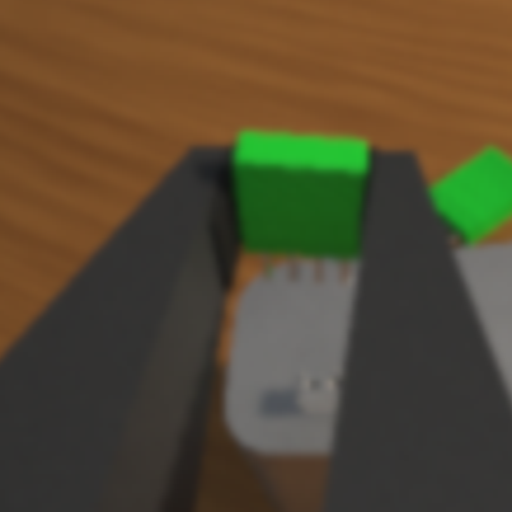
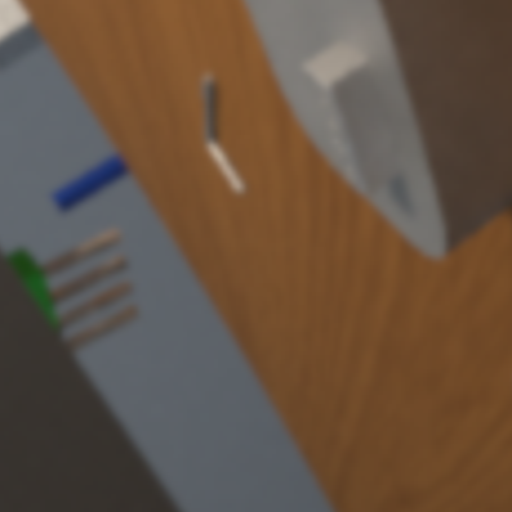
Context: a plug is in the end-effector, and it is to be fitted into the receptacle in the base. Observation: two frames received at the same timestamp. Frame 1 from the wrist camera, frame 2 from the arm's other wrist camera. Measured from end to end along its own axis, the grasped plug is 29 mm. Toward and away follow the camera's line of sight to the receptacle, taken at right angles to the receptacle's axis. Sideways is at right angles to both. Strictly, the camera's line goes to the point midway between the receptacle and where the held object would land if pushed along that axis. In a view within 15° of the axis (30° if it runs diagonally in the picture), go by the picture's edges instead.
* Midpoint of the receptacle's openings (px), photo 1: (346, 381)
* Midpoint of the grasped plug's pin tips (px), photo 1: (306, 278)
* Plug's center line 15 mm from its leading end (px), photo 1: (303, 217)
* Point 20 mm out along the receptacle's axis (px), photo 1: (319, 303)
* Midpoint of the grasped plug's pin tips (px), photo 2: (128, 273)
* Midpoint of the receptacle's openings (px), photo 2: (335, 133)
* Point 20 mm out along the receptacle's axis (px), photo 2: (173, 240)
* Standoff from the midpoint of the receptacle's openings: 26 mm
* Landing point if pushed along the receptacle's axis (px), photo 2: (336, 138)
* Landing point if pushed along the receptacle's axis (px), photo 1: (342, 380)
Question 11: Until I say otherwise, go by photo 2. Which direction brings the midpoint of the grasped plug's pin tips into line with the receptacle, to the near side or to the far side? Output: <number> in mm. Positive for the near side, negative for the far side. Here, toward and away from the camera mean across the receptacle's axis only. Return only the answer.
1
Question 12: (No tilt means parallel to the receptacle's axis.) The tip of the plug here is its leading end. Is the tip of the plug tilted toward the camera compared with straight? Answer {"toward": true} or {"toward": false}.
{"toward": false}
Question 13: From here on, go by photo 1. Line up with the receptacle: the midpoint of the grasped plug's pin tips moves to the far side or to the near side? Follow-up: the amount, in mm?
0 mm
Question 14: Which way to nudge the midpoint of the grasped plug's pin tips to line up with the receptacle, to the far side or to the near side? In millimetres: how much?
0 mm
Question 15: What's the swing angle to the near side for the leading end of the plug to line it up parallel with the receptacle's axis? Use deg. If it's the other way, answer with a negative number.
11
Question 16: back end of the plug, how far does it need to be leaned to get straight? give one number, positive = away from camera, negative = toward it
+11°
